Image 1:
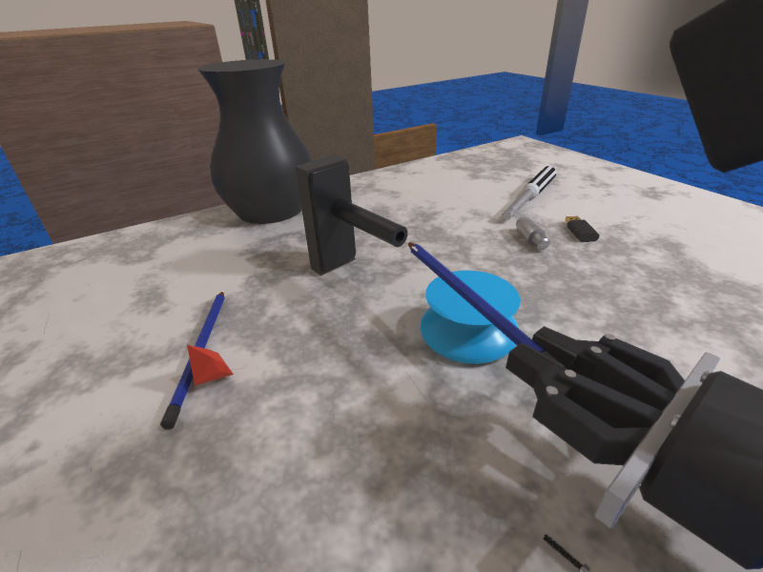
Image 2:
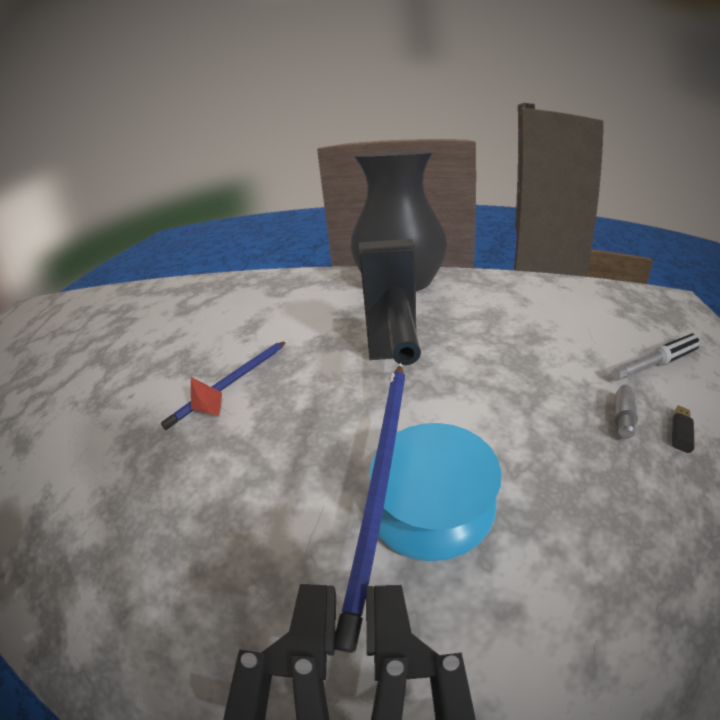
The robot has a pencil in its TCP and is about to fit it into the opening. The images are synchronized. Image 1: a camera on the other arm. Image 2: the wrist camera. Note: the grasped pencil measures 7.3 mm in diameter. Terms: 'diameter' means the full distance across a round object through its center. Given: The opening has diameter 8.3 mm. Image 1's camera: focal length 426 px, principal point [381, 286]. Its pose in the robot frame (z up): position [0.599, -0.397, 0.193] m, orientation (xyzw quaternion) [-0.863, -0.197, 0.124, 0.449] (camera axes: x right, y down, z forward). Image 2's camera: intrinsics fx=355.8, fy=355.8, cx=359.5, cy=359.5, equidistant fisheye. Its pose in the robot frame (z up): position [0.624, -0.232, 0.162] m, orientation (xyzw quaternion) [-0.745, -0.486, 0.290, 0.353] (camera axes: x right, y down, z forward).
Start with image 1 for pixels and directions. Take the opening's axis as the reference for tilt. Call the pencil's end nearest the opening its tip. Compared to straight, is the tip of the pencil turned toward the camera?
No
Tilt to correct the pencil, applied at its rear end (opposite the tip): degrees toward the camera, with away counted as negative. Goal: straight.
-6°
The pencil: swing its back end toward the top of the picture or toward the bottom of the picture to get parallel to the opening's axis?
Up
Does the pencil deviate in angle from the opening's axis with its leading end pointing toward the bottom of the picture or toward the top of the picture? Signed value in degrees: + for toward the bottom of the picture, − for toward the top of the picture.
-11
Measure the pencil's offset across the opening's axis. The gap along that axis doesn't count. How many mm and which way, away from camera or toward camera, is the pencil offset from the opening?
4.6 mm toward the camera.
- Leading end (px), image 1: [407, 241]
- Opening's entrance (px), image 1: [400, 236]
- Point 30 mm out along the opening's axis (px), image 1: [432, 252]
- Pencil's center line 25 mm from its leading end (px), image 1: [429, 260]
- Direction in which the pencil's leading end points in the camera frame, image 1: [-0.51, -0.54, 0.67]
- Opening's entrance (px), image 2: [406, 353]
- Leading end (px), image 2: [400, 364]
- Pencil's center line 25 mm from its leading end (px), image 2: [394, 401]
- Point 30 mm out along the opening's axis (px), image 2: [413, 391]
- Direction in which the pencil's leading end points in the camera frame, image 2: [0.19, -0.65, 0.73]
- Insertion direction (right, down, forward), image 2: [0.00, -0.58, 0.81]
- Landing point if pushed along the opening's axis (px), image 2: [398, 351]
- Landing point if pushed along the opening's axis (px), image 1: [395, 236]
